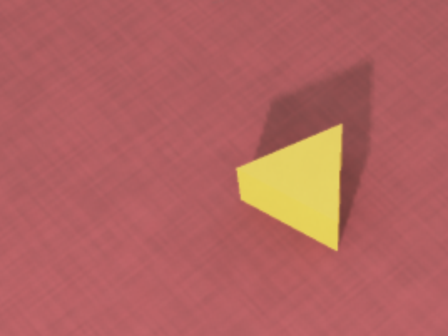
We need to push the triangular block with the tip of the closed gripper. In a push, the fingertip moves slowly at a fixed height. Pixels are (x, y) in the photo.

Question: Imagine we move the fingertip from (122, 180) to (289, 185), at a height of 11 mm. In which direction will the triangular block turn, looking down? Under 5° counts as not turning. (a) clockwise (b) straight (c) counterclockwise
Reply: b
